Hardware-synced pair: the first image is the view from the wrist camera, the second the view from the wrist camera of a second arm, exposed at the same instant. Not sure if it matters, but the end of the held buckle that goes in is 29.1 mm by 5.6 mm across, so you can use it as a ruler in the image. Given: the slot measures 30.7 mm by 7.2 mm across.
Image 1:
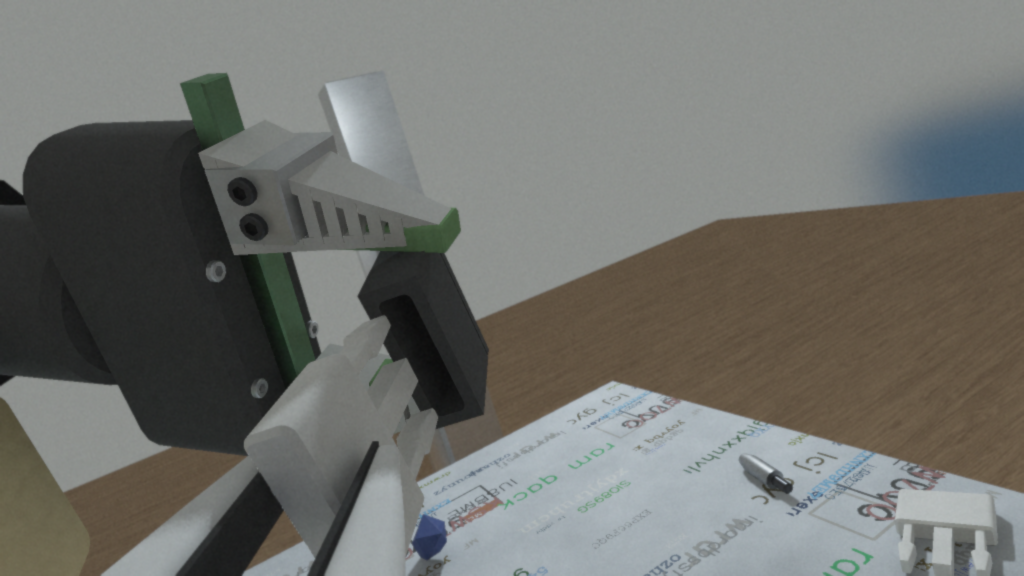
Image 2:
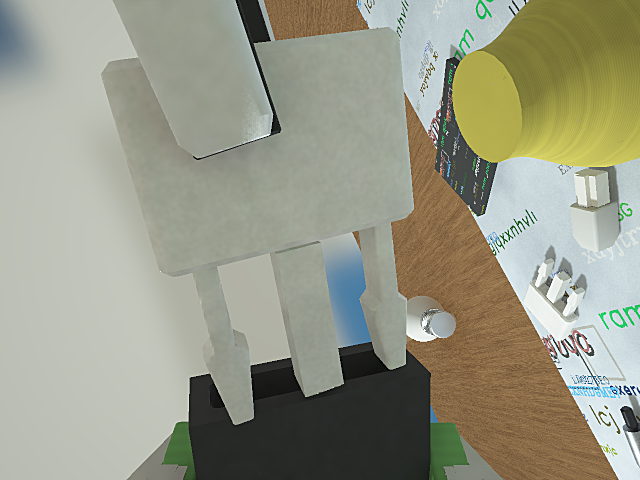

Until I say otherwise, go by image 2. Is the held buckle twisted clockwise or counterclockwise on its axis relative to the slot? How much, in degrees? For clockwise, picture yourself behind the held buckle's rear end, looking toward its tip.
2 degrees counterclockwise
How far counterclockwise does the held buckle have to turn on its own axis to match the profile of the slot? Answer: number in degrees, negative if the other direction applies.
-2
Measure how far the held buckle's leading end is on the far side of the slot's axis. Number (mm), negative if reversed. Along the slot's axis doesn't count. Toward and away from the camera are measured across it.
-5
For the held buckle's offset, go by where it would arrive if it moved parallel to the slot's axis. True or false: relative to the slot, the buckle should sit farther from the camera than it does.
True
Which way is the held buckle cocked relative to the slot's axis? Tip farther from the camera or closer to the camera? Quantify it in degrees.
4 degrees farther
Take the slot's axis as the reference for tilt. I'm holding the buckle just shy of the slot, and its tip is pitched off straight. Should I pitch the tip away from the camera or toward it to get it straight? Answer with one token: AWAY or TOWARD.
TOWARD
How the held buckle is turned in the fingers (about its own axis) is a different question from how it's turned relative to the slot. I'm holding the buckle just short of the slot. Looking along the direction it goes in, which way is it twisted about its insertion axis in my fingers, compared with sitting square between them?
Counterclockwise
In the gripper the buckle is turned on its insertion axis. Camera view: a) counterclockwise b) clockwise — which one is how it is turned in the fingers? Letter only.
a
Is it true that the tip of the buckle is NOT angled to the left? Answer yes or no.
yes
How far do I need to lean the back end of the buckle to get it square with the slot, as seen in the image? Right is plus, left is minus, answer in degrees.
6°
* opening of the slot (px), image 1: (423, 358)
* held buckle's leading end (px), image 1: (401, 372)
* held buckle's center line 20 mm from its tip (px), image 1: (372, 425)
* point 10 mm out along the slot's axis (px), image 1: (416, 385)
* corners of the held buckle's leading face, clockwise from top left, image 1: (361, 323), (385, 314), (438, 418), (415, 426)
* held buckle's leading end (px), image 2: (319, 382)
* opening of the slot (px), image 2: (307, 375)
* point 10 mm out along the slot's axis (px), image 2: (303, 317)
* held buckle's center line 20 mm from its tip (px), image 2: (295, 256)
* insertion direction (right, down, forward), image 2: [0.06, 0.97, 0.24]
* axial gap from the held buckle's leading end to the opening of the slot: 2 mm
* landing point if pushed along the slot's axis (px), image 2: (319, 392)
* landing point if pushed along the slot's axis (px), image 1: (402, 367)
